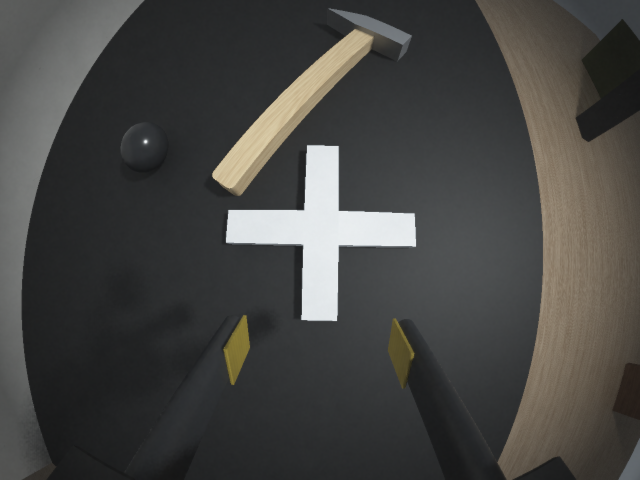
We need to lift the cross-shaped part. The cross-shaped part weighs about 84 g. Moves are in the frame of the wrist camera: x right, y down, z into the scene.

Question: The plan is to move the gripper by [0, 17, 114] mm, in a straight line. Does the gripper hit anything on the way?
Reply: Yes.
